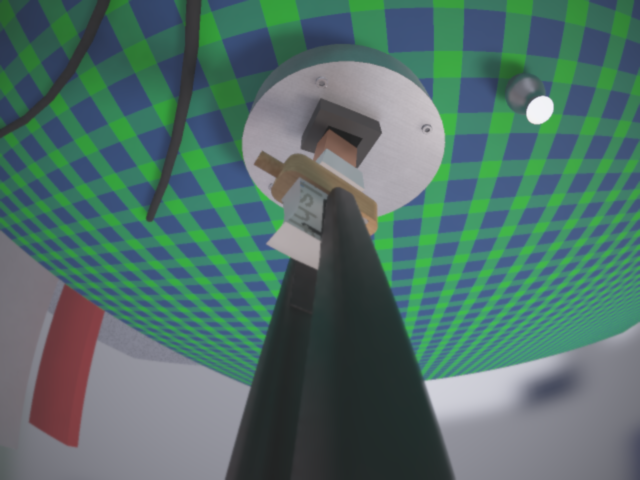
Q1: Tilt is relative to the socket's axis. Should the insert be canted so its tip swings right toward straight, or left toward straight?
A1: Left
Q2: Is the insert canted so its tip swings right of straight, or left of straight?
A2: Right
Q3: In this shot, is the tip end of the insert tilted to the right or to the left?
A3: It's tilted to the right.
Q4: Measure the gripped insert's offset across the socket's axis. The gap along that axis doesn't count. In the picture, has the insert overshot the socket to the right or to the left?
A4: It has overshot to the left.
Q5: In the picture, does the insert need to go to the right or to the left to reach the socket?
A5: It needs to go to the right.
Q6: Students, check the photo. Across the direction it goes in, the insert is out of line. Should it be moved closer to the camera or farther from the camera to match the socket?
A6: Farther
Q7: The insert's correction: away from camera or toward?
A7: Away from the camera.
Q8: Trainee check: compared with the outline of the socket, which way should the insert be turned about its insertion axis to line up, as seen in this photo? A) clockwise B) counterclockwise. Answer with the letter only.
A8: B
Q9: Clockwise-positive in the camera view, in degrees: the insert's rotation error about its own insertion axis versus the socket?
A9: 11°
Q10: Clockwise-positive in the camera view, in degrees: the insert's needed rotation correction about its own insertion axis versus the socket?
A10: -11°
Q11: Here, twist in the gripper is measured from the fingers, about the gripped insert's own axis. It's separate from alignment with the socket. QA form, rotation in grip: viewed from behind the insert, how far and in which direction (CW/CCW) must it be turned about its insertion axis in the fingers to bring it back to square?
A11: 5° CCW
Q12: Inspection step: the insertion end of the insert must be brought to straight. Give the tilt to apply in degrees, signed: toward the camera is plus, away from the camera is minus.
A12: 8°
